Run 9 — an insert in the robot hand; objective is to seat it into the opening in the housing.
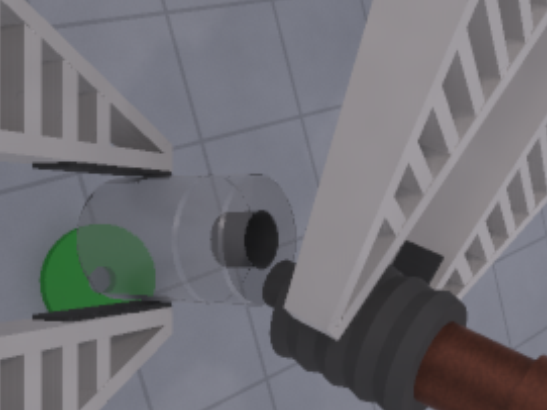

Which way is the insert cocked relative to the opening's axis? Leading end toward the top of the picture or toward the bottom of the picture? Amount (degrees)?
up, 21 degrees

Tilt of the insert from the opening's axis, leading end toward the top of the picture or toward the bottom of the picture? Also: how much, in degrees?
up, 21 degrees

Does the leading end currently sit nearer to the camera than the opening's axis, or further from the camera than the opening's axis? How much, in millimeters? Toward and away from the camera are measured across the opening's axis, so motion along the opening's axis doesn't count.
further, 0.9 mm

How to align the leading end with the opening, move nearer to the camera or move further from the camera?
nearer

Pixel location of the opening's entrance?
(262, 239)

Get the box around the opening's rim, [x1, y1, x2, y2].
[245, 211, 277, 267]

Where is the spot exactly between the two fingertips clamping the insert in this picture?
(338, 350)

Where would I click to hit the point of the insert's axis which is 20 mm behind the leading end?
(412, 349)

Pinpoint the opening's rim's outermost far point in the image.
(277, 240)

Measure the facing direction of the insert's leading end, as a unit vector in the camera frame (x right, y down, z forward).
[-0.84, -0.36, 0.41]

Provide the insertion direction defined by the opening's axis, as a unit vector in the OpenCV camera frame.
[-0.90, 0.00, 0.43]

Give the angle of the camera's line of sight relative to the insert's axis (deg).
61 degrees

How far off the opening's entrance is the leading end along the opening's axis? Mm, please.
1.9 mm

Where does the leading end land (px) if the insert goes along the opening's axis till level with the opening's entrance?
(264, 281)
